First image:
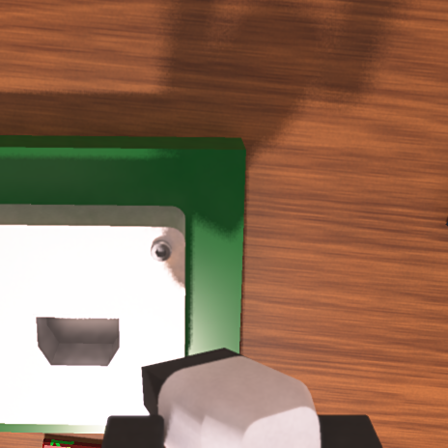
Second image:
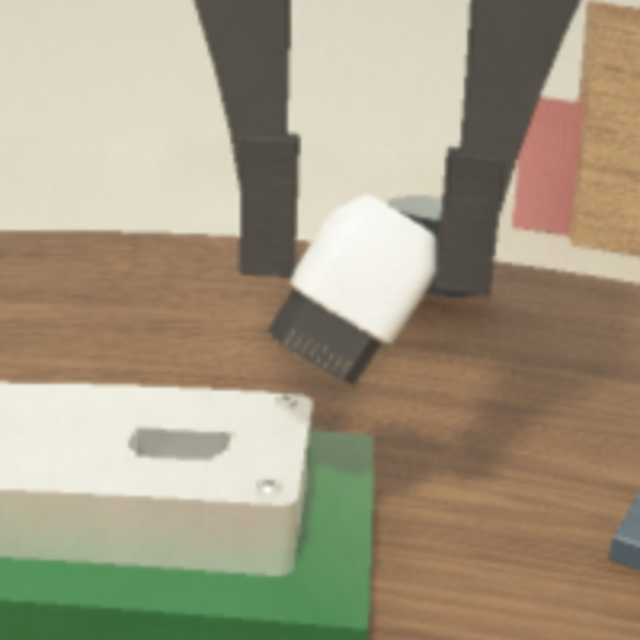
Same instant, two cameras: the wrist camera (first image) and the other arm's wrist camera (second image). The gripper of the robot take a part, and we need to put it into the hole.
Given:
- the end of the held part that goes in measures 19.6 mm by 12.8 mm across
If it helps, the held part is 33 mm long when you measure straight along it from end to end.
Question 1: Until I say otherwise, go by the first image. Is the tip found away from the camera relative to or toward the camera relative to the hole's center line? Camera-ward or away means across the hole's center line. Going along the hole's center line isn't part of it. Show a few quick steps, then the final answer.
The first image: tip at (185, 387), hole at (78, 341)
The second image: tip at (310, 358), hole at (179, 444)
Let g be the gap along the axis, d the offset away from the first image's camera, and s the offset to the right in the first image
s ≈ 25.0 mm
In the first image it looks 2.4 mm out along the axis: 0.53 g + 0.84 d - 0.13 s = 2.4
In the second image it looks 16.4 mm out along the axis: 0.9 g - 0.41 d - 0.15 s = 16.4
Solving: g = 19.8 mm, d = -5.7 mm
Final answer: Toward
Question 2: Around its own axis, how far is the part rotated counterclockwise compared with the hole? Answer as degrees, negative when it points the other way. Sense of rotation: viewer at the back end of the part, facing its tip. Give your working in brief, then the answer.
Across its tip, its midline runs from (183, 356) to (187, 418)
Matched to the hole, that would run from (183, 356) to (187, 418)
So it's rolled about 0°
Final answer: 0
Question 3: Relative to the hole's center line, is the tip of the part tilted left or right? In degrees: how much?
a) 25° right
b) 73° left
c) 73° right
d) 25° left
d
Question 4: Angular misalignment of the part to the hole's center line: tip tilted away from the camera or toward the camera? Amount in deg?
Away, 22°
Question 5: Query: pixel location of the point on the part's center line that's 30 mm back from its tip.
(272, 440)
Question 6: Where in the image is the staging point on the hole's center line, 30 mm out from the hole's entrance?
(50, 425)
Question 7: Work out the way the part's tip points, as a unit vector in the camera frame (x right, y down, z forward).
[-0.46, 0.05, 0.89]
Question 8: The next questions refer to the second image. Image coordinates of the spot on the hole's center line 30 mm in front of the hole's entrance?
(176, 304)
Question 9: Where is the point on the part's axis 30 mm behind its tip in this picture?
(392, 228)
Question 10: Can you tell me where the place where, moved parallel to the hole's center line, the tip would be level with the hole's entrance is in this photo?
(306, 449)
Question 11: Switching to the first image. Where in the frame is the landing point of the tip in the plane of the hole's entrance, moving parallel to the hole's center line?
(185, 337)
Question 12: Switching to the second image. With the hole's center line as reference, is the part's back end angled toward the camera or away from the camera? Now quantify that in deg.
Away, 14°
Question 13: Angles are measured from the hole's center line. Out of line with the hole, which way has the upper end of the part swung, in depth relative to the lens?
Away from the lens
